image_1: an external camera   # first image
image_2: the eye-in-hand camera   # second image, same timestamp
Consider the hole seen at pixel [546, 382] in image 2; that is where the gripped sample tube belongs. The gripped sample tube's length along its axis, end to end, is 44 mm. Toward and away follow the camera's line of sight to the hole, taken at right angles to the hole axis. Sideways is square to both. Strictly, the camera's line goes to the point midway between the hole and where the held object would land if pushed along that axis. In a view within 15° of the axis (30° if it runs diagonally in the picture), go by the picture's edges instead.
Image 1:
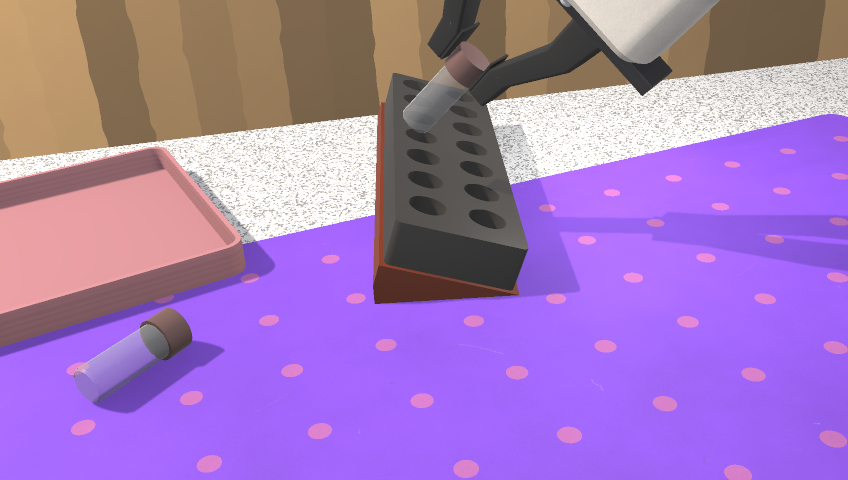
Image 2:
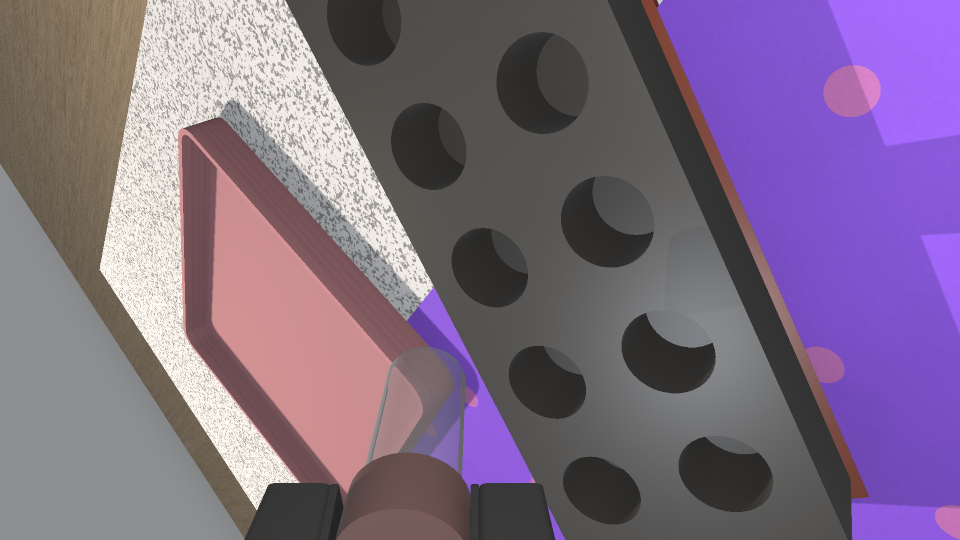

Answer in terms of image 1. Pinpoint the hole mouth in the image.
(425, 179)
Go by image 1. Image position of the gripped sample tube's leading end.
(414, 122)
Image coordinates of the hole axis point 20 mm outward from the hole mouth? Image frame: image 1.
(436, 140)
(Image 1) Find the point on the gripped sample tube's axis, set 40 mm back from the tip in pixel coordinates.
(469, 63)
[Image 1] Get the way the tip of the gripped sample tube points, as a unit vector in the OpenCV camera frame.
[-0.62, 0.58, 0.53]
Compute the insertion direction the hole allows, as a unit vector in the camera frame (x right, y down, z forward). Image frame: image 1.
[-0.26, 0.85, 0.46]
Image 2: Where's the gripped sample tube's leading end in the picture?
(426, 378)
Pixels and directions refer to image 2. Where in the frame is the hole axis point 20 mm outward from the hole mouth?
(507, 436)
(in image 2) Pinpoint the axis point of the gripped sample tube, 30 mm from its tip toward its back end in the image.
(411, 486)
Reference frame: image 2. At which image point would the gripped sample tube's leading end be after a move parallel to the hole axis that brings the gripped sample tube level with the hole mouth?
(475, 331)
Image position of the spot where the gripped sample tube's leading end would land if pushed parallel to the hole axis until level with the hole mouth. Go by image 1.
(403, 161)
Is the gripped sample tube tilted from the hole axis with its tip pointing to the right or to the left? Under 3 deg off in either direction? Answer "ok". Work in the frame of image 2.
Left
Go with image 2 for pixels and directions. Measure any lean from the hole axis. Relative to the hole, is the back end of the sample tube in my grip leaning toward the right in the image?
Yes
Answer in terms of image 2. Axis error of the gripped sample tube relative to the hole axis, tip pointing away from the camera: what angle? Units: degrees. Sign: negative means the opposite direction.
+16
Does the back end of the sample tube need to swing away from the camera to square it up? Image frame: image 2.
Yes
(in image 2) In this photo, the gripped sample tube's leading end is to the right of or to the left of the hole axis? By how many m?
Left, 0.0185 m
